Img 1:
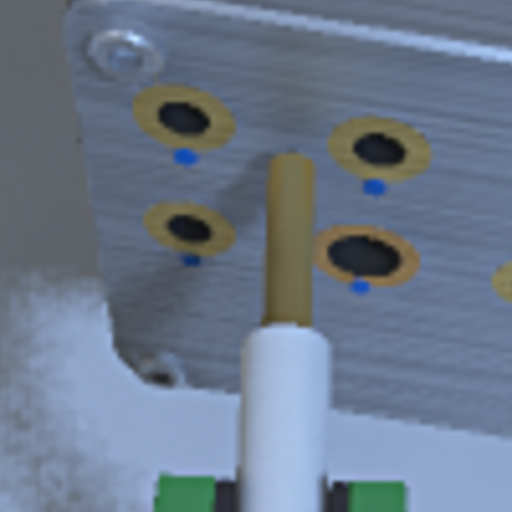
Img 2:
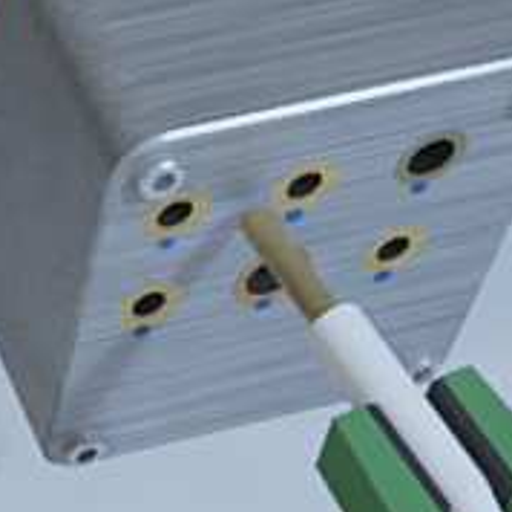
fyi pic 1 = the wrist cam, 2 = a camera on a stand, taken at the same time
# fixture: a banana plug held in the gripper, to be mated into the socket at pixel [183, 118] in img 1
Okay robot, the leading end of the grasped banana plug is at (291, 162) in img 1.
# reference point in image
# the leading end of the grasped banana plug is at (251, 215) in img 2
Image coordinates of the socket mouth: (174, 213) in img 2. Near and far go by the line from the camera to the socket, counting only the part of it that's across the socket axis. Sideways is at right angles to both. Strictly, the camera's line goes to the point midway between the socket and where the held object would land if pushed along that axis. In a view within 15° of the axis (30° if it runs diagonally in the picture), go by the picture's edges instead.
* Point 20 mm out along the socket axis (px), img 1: (138, 325)
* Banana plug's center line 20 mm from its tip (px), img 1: (285, 370)
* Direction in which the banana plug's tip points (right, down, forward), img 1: [0.01, -0.92, 0.39]
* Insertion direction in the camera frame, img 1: [0.14, -0.92, 0.37]
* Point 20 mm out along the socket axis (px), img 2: (241, 346)
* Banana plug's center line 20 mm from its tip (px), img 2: (341, 338)
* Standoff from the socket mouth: 1.6 mm
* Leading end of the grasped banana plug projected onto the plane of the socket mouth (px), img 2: (246, 205)
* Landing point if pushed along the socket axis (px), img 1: (294, 146)
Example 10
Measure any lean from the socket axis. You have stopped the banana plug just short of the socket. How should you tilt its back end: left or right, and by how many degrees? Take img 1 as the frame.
Left, 7°
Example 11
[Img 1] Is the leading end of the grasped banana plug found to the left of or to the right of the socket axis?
Right
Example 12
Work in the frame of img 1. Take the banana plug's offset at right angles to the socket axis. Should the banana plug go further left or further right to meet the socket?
left
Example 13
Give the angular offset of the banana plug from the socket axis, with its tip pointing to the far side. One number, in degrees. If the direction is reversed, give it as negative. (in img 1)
3
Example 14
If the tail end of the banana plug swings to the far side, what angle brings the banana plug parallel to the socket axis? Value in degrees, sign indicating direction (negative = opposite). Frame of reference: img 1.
3
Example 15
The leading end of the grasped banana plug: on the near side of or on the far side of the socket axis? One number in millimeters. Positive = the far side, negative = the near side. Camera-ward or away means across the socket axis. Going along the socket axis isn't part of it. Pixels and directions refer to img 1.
0.3
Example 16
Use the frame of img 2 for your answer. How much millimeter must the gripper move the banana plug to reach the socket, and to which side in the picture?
7.6 mm to the left
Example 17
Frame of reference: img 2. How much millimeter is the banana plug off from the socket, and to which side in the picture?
7.6 mm to the right
